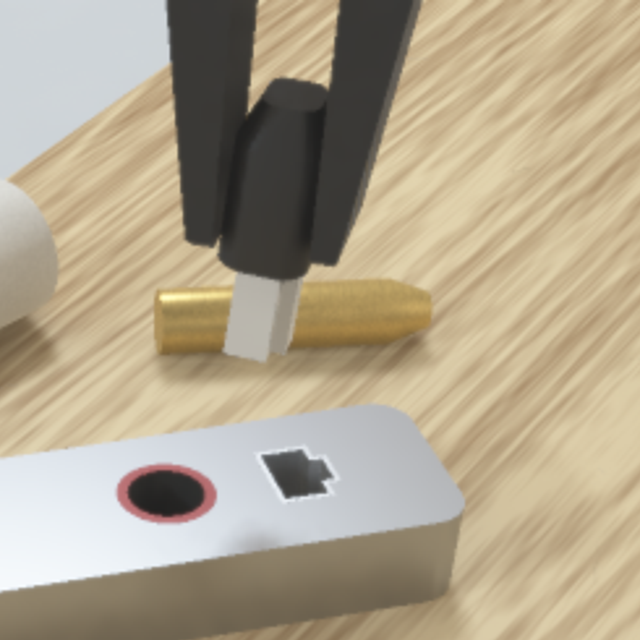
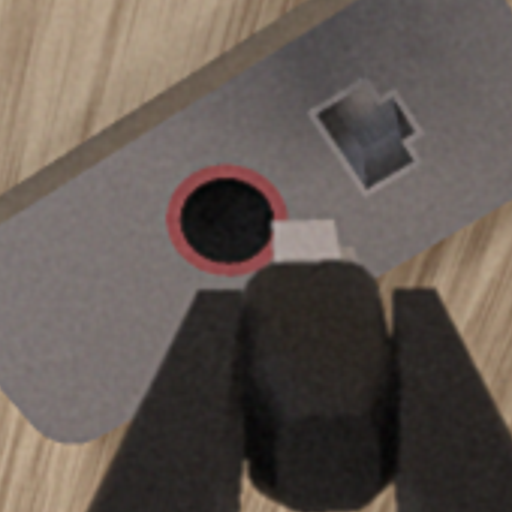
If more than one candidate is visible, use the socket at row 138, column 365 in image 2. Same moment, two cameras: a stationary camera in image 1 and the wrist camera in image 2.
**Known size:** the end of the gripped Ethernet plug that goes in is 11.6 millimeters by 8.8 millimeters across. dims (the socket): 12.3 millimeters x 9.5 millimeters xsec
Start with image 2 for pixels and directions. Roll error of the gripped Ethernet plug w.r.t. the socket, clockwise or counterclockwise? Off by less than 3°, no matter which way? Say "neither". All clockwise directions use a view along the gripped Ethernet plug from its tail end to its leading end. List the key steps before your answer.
Across its leading end, its midline runs from (264, 269) to (343, 267)
Matched to the socket, that would run from (270, 288) to (337, 247)
So it's rolled about 33° clockwise
So: Clockwise
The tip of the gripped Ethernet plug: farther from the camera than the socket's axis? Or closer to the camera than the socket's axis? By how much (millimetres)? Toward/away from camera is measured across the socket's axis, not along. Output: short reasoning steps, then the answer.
Image 2: leading end at (303, 268), socket at (365, 138)
Image 1: leading end at (253, 339), socket at (294, 474)
Let g be the gap along the axis, d the offset away from image 2's camera, and s the offset to the right in image 2
s ≈ -8.1 mm
In image 2 it looks 13.6 mm out along the axis: 0.34 g + 0.94 d + 0.07 s = 13.6
In image 1 it looks 19.7 mm out along the axis: 0.81 g - 0.58 d - 0.07 s = 19.7
Solving: g = 27.3 mm, d = 5.2 mm
So: Farther, 5.2 mm
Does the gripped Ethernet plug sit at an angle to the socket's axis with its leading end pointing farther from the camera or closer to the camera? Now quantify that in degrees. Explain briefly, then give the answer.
Leading end at (303, 268)
30 mm back along its center line: (320, 402)
If it were straight, that would be at (301, 412)
The difference has a component of 8.7 px closer to the camera
At about 9.55 px/mm, that's 8.7 / 9.55 = 0.9 mm
Its tail end leans asin(0.9 / 30) = 2° that way, so its leading end points farther from the camera
So: Farther, 2°
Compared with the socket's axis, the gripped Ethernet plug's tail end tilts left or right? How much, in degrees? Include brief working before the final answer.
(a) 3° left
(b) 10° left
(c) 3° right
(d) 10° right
Leading end at (303, 268)
30 mm back along its center line: (320, 402)
If it were straight, that would be at (301, 412)
The difference has a component of 18.8 px right
At about 11.12 px/mm, that's 18.8 / 11.12 = 1.7 mm
Its tail end leans asin(1.7 / 30) = 3° that way, so its leading end points left
So: c
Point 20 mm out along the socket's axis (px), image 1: (306, 370)
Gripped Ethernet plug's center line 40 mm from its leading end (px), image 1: (295, 97)
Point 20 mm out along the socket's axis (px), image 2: (372, 197)
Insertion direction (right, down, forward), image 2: [-0.01, -0.41, 0.91]
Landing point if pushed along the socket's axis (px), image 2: (304, 177)
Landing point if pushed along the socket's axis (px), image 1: (238, 484)
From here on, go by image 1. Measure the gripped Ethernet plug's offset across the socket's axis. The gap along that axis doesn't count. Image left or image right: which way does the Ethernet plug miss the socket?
Image left
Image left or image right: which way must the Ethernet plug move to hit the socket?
Image right
